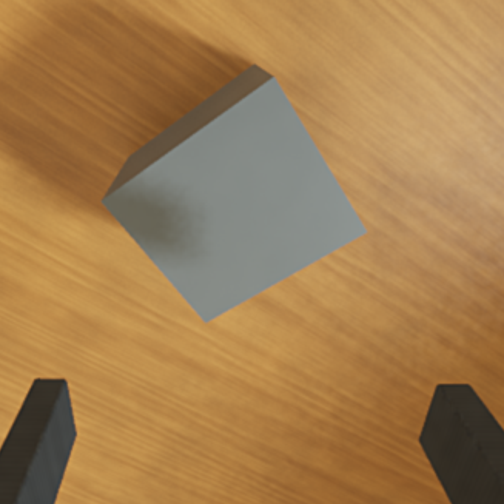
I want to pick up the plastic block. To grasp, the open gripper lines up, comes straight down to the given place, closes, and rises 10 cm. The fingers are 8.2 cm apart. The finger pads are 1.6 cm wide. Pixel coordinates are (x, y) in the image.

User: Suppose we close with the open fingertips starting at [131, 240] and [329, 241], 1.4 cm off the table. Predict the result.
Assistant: It slips out as the fingers close.
